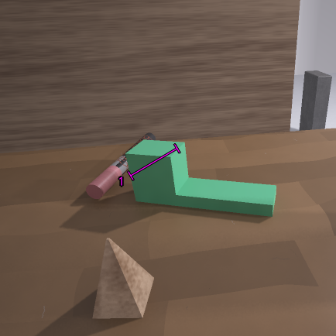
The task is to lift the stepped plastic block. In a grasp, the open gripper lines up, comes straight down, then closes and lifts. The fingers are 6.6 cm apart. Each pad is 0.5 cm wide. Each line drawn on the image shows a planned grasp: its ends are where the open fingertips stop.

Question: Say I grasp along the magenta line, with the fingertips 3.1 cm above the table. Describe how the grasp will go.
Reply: It's held firmly, and lifts cleanly.
